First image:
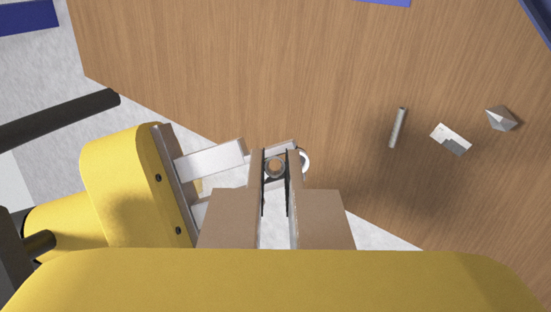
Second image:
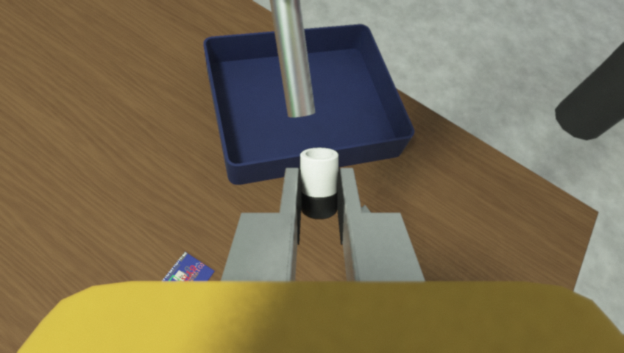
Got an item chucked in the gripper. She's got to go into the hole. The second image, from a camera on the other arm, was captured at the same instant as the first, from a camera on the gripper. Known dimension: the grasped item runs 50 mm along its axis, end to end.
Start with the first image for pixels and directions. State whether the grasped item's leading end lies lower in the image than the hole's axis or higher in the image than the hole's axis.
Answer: Higher
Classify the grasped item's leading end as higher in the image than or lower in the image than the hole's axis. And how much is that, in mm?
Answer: Higher, 1.9 mm
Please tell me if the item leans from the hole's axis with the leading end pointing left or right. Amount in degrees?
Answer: Left, 1.8°
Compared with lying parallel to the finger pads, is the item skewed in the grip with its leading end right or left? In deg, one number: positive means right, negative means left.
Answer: 0.9
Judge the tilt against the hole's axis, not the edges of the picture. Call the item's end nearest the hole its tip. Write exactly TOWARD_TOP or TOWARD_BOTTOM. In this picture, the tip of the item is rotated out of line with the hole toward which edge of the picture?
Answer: TOWARD_BOTTOM
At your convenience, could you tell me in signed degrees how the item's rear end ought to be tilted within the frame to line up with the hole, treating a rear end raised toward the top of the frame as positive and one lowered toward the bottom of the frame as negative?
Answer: -8.5°
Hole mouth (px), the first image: [298, 163]
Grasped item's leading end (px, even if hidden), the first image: [275, 164]
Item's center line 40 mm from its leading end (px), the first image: [274, 166]
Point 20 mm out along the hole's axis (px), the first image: [299, 169]
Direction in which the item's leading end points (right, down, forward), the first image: [0.00, 0.02, 1.00]
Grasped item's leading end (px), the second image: [301, 114]
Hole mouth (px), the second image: [319, 153]
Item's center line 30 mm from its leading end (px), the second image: [286, 14]
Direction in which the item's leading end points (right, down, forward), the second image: [0.14, 0.94, 0.30]
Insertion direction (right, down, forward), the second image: [0.00, 0.93, 0.38]
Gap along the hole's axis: 17.5 mm
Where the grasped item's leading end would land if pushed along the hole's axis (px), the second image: [302, 165]
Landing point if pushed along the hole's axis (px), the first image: [276, 159]
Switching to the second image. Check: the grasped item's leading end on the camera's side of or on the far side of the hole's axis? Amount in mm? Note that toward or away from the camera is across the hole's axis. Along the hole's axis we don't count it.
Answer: Camera's side, 11.7 mm
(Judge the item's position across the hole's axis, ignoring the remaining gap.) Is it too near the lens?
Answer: Yes
